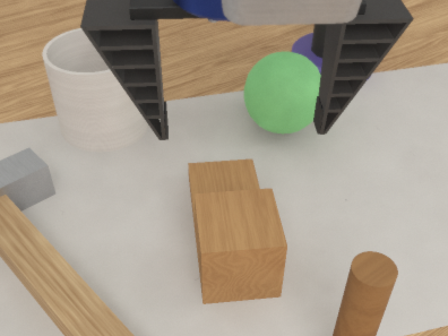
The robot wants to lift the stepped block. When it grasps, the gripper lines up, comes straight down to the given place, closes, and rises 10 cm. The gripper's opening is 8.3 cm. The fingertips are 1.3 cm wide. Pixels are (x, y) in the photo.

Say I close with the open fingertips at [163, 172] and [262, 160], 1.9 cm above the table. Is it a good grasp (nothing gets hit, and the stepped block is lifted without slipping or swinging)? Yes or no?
No
